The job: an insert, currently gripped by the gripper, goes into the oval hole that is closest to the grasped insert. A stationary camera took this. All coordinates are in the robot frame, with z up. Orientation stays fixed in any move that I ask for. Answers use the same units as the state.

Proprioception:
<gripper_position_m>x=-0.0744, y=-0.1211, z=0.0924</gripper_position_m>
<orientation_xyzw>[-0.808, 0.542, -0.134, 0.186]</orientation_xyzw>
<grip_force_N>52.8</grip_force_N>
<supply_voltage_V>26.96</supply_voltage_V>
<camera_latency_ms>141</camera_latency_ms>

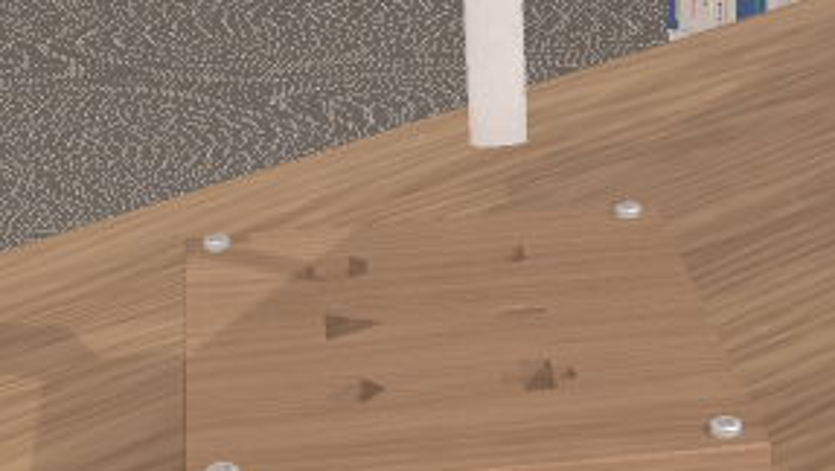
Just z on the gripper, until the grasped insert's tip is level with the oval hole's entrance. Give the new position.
x=-0.0744, y=-0.1211, z=0.0647
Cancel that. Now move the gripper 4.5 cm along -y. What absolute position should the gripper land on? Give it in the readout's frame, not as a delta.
x=-0.0744, y=-0.1661, z=0.0924
